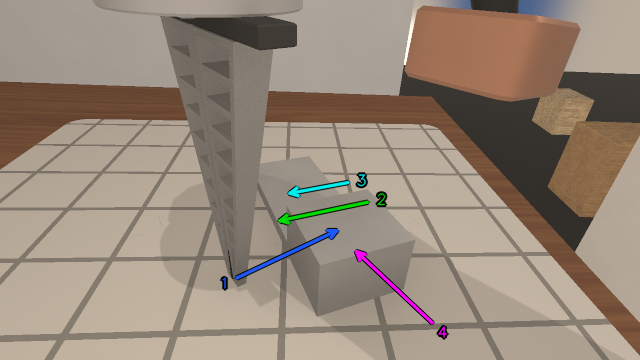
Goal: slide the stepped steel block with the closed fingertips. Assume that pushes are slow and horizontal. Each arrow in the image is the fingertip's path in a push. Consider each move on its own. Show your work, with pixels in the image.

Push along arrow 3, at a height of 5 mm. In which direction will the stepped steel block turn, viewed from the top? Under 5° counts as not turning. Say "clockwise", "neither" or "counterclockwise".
Center of mass: (326, 225)
Path: (348, 182) to (289, 193)
Looking along the push, its line passes 53 mm right of the center of mass.
Pushing on the right turns it counterclockwise.
Answer: counterclockwise

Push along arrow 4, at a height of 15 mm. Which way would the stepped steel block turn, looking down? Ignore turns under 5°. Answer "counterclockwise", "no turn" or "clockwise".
Center of mass: (326, 225)
Path: (432, 322) to (356, 251)
The line of the push goes through the center of mass.
That leaves almost no lever to turn it.
Answer: no turn
